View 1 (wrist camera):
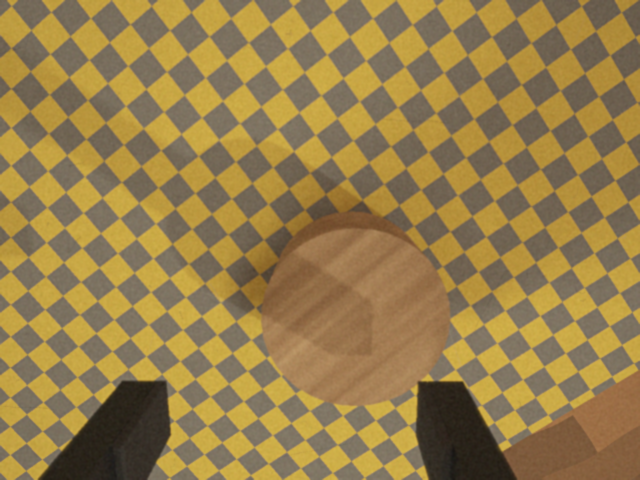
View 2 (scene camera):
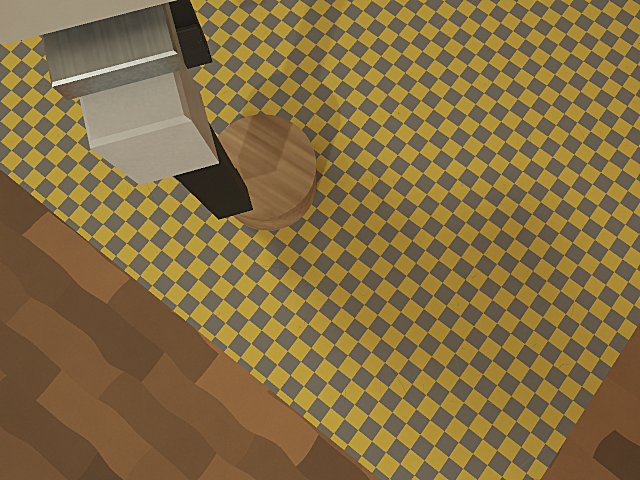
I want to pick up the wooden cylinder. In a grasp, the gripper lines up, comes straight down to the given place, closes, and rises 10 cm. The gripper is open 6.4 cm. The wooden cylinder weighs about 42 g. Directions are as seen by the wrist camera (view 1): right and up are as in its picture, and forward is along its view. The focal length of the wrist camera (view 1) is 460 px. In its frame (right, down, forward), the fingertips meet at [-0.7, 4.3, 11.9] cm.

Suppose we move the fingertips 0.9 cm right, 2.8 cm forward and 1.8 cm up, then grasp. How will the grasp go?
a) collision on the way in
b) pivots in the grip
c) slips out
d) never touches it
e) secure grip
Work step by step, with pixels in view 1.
Open fingertips: [224, 320] and [425, 320]
Their height above the table: 1.7 cm
Way in: a finger hits the wooden cylinder at [442, 312].
Answer: a

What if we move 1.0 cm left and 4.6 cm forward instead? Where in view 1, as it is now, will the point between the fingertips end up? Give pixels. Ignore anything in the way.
[272, 361]

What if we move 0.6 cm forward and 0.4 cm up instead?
[295, 385]
